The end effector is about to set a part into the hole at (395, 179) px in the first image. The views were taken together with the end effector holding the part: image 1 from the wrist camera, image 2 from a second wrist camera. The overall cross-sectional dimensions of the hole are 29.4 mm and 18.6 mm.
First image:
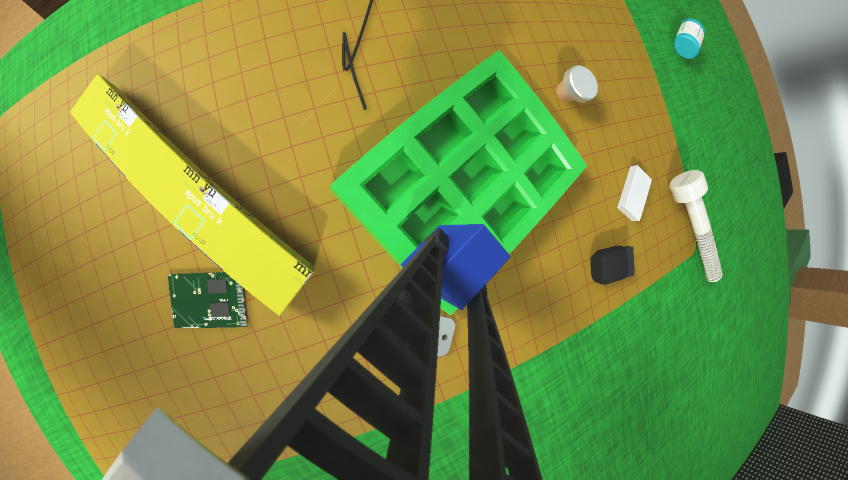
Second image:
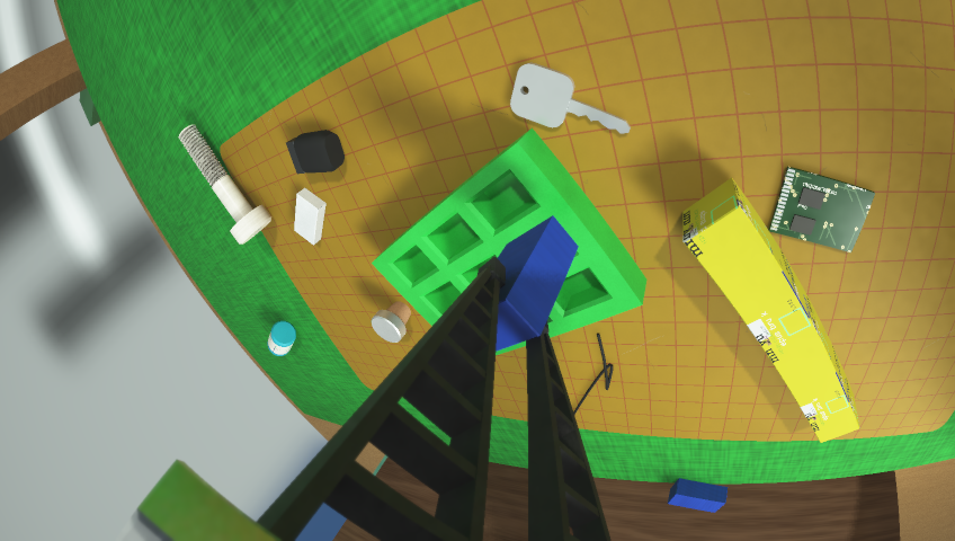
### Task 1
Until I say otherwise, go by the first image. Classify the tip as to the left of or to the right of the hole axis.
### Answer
right
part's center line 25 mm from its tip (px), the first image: (447, 260)
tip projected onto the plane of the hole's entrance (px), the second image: (554, 221)
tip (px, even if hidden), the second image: (541, 244)
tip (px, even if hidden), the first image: (431, 256)
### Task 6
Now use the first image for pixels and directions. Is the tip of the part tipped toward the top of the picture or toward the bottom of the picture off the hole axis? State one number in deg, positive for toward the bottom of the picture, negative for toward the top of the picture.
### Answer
0
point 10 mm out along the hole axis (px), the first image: (399, 177)
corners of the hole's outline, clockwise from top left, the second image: (543, 289), (587, 270), (607, 296), (563, 314)
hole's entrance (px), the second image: (574, 293)
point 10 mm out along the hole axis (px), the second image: (570, 306)
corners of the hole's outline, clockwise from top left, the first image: (364, 184), (404, 150), (426, 175), (387, 210)
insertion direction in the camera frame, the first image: [-0.27, -0.03, 0.96]
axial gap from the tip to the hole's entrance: 19.9 mm
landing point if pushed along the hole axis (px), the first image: (420, 253)
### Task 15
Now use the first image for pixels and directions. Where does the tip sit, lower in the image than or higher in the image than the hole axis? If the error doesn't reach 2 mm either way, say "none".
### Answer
lower
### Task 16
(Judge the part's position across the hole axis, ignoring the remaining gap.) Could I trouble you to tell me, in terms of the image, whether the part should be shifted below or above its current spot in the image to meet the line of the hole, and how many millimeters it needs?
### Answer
Above, 40.6 mm
